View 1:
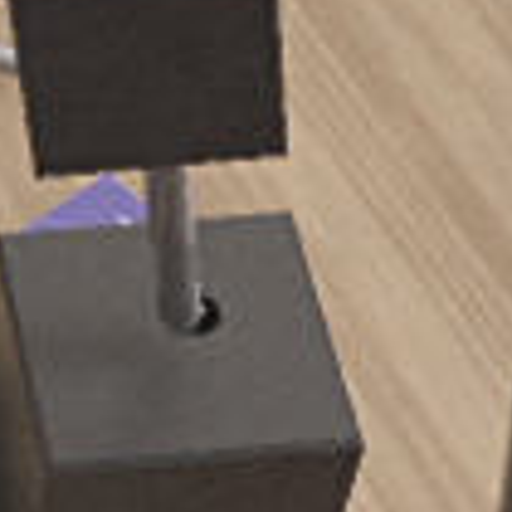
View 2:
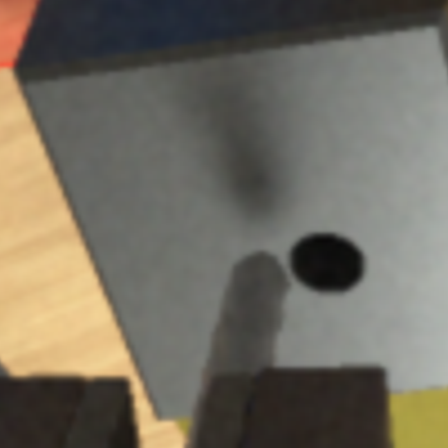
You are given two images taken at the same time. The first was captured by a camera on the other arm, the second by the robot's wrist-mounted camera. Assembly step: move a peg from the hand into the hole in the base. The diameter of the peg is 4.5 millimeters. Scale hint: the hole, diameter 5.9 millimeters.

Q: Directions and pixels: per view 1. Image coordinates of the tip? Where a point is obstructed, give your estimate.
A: (181, 327)

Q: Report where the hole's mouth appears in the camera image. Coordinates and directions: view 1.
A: (193, 313)

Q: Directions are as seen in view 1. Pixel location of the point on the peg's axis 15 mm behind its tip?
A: (171, 232)

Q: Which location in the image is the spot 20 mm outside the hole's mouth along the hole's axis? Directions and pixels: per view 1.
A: (221, 193)

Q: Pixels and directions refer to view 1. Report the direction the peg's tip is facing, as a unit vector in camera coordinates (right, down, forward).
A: [0.16, 0.71, 0.68]

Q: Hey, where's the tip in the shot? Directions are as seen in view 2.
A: (263, 266)

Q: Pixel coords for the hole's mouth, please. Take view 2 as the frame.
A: (327, 263)

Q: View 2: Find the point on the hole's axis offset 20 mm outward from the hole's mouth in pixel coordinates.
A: (296, 440)

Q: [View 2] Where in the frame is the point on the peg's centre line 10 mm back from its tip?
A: (248, 329)

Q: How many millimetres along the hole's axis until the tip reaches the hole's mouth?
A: 3 mm

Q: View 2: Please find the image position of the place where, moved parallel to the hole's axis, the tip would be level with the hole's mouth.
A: (268, 241)

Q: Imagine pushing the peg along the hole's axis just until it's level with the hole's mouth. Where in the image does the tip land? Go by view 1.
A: (177, 344)

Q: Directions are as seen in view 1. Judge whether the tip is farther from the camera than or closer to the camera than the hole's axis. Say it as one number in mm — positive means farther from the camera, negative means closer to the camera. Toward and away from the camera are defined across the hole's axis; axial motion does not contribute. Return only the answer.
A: -5

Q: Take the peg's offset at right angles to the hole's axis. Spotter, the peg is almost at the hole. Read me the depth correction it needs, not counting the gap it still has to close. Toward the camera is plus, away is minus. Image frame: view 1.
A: -5 mm

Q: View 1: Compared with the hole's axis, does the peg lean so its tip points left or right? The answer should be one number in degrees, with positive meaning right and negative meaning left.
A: 12

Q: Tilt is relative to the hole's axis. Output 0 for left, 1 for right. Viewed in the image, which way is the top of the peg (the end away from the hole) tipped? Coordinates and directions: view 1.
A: 0

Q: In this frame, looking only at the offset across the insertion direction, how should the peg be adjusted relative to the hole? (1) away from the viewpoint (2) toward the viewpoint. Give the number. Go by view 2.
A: 1
